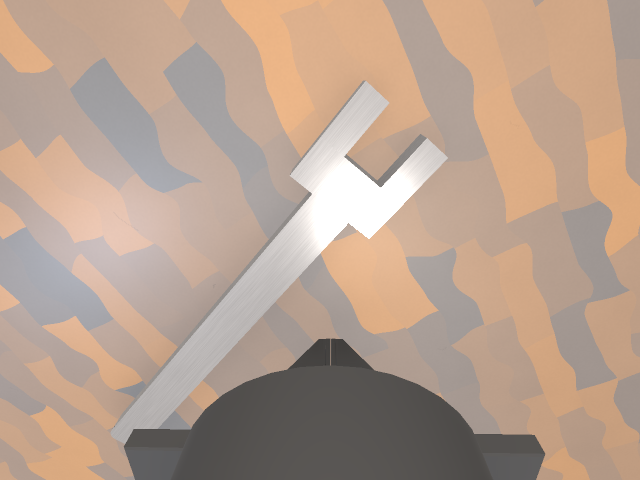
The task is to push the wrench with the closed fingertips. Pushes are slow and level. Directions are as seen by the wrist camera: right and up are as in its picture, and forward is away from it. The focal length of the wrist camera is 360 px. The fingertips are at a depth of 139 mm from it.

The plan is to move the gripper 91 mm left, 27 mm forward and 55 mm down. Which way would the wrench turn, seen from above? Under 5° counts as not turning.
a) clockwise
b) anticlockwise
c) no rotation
c
